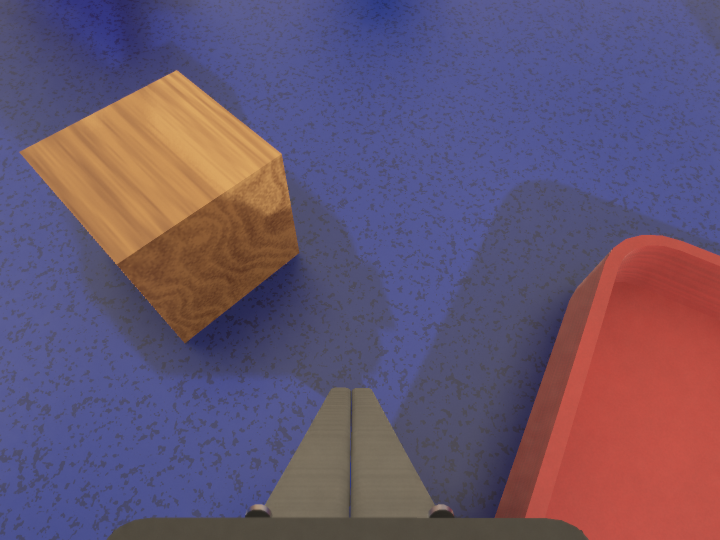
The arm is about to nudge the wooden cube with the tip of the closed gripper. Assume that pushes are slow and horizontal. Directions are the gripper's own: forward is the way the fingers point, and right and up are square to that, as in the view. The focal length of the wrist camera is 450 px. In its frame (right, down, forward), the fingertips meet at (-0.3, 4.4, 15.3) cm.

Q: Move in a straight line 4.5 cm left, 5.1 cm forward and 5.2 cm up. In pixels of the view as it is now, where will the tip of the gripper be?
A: (246, 222)

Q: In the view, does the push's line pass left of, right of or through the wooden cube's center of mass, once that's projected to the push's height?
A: Right of it

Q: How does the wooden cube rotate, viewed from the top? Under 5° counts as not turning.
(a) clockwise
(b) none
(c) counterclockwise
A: c

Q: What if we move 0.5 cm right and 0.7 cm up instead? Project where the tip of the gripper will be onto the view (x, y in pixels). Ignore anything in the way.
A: (366, 378)

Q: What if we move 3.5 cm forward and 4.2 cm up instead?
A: (352, 254)
